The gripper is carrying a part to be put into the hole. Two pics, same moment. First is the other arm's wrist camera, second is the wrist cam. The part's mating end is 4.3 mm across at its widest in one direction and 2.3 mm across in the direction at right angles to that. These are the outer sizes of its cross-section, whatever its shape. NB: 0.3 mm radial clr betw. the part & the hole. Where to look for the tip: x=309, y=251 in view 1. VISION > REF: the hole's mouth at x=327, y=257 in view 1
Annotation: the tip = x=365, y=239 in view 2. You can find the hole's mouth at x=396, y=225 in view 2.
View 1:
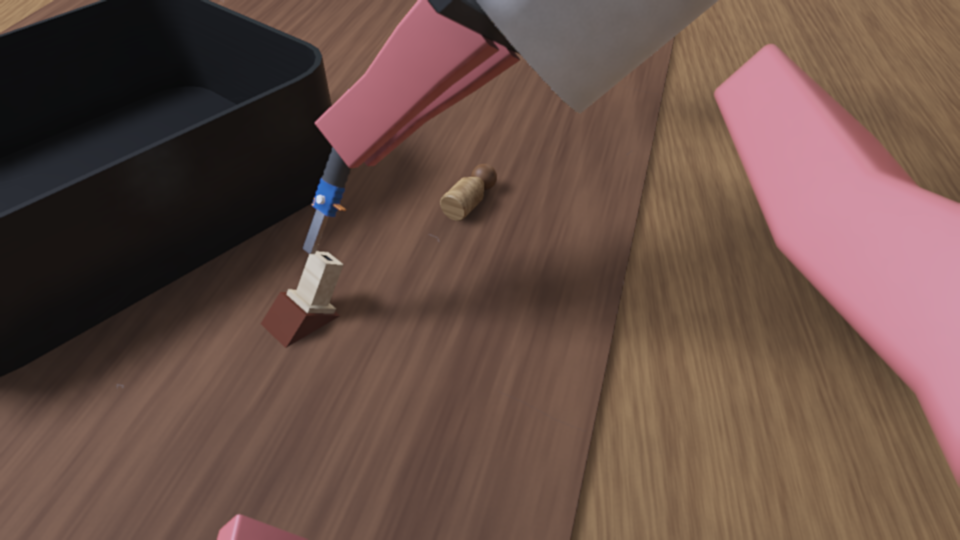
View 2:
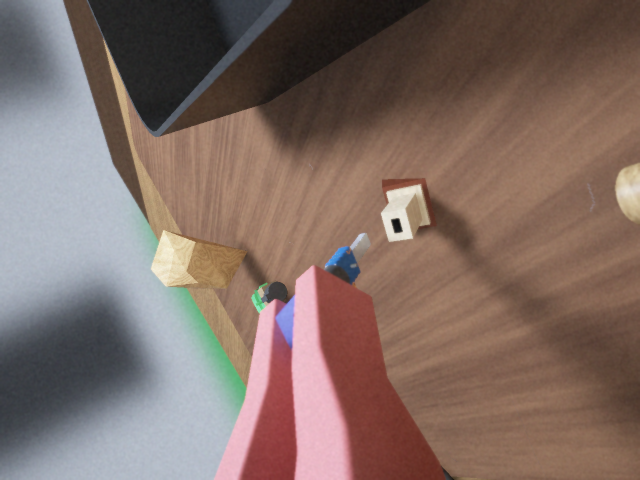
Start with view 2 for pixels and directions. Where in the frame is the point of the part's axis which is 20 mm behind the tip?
x=343, y=269

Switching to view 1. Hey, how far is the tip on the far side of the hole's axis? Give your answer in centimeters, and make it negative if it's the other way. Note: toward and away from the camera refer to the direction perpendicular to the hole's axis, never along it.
-0.80

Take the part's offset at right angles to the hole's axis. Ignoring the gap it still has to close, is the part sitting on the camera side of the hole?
Yes

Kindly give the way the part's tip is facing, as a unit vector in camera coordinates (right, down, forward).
[-0.38, 0.88, 0.29]

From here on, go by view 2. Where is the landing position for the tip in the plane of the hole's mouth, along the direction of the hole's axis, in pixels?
x=367, y=236

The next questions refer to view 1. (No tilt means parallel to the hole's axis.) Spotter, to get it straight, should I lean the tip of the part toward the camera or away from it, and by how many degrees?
Toward the camera, 2.4°

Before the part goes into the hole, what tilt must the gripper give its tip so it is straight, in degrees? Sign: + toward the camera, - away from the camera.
+2.4°

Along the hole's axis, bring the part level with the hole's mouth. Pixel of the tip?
x=306, y=258

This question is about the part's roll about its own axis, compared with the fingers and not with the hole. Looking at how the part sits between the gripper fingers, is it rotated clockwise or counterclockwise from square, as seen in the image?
Clockwise

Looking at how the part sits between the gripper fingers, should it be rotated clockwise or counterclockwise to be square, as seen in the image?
Counterclockwise

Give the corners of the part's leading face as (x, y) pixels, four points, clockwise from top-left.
x=302, y=248, x=307, y=248, x=315, y=254, x=310, y=254

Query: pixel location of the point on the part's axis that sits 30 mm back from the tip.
x=338, y=170

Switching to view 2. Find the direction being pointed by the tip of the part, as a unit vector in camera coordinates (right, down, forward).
[0.39, -0.42, 0.82]

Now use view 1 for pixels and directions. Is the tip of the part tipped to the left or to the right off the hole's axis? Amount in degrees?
right, 0.1°

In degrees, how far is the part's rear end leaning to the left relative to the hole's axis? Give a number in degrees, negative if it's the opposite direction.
0.1

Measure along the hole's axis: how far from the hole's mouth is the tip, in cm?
0.25 cm

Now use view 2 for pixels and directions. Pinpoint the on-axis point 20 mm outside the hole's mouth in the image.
x=379, y=252
